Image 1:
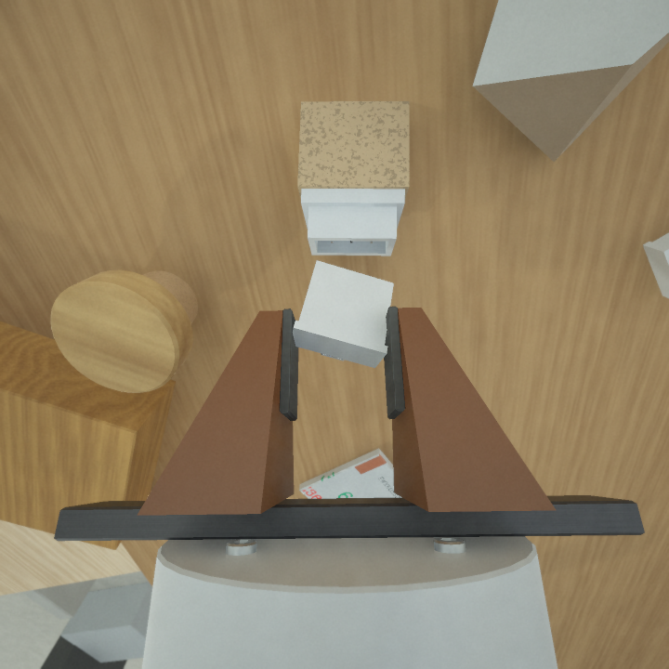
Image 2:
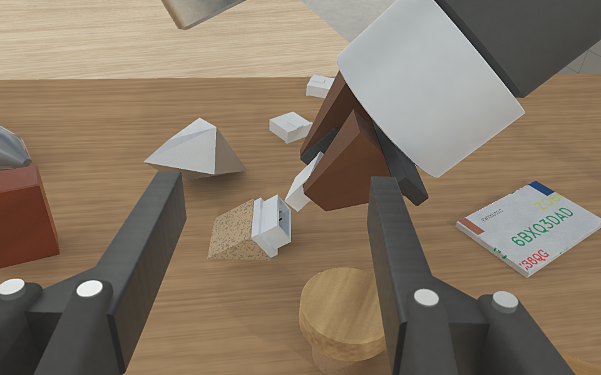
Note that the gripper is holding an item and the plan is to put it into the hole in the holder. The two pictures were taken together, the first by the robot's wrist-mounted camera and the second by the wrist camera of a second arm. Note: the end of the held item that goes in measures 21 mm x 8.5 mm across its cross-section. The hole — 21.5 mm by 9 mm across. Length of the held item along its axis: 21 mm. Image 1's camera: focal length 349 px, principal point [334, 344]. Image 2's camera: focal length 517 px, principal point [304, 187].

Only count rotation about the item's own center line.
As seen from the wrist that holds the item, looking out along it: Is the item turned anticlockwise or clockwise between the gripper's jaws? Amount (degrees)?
Clockwise, 13.3 deg
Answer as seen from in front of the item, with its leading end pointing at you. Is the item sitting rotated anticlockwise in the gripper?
Yes
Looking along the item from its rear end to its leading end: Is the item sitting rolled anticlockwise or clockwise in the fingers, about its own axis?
Clockwise
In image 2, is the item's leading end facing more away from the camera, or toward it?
Away
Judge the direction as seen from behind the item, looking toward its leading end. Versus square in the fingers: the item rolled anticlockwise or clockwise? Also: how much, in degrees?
Clockwise, 13.3 deg
